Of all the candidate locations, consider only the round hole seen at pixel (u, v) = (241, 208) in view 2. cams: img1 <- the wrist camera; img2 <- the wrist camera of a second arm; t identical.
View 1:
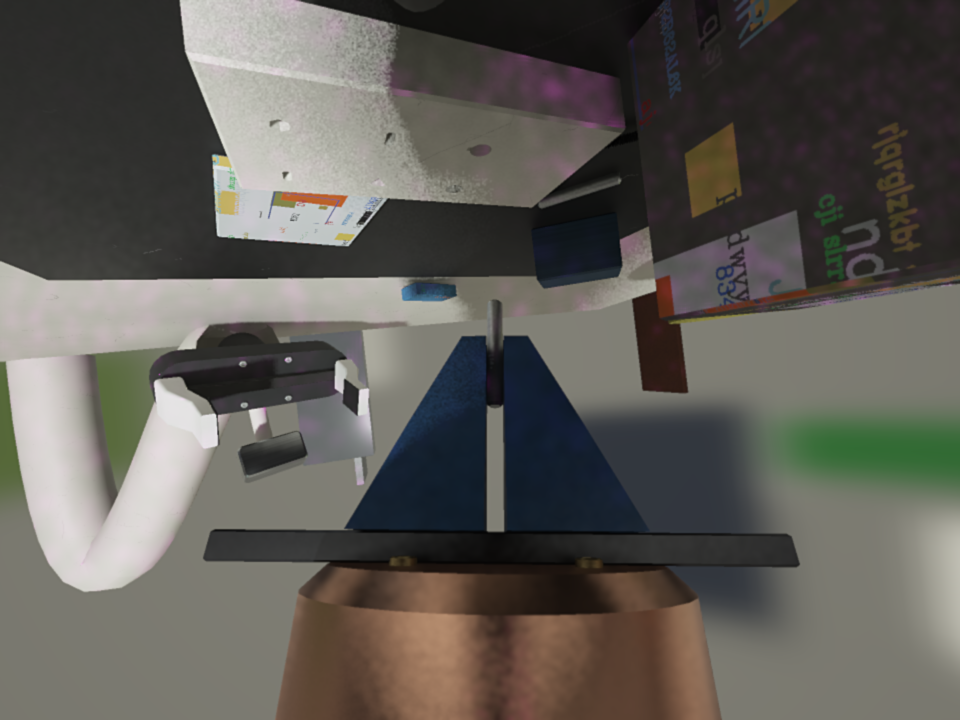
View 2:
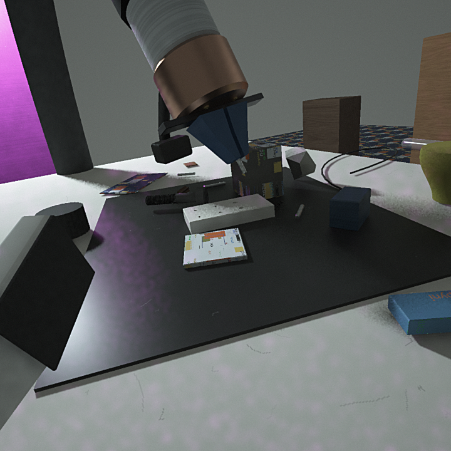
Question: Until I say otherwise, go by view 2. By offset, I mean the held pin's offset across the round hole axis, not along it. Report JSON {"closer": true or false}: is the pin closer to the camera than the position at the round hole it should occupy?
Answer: {"closer": false}
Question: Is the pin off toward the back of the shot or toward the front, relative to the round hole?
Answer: Toward the back
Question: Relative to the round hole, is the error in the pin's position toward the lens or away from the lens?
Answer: Away from the lens
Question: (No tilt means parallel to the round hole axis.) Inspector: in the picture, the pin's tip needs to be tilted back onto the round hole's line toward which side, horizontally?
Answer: Left
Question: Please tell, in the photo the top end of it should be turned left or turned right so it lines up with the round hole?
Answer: right
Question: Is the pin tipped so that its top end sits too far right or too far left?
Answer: left
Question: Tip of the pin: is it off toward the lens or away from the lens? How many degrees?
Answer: Toward the lens, 15°
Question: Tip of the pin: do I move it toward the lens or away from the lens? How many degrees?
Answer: Away from the lens, 15°
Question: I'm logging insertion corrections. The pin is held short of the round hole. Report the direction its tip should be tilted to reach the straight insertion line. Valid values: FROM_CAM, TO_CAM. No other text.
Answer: FROM_CAM
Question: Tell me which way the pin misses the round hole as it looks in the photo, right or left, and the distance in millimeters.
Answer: Right, 7.0 millimeters
